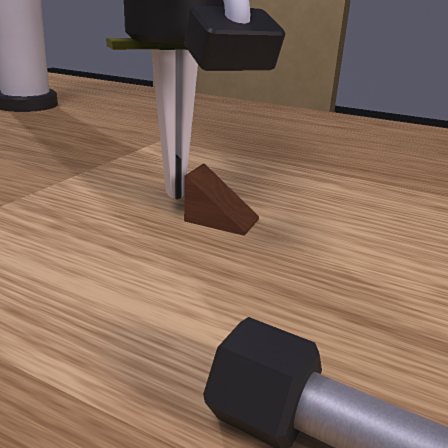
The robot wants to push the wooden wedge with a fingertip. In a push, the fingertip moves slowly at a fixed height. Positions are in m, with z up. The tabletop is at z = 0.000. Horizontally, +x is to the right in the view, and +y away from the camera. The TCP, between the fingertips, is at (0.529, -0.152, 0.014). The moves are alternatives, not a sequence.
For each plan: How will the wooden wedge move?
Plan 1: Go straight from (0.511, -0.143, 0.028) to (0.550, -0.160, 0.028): It slides along with almost no turn.
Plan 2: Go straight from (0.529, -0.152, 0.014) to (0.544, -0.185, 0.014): It slides, and turns counterclockwise by about 35° (seen from above).
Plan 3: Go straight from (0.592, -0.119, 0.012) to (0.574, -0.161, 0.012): It slides, and turns clockwise by about 25° (seen from above).
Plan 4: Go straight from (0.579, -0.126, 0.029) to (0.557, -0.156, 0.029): It slides, and turns counterclockwise by about 25° (seen from above).
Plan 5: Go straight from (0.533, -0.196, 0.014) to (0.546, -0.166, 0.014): It slides, and turns clockwise by about 25° (seen from above).
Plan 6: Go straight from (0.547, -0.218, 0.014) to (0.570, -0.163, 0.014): It slides, and turns counterclockwise by about 35° (seen from above).
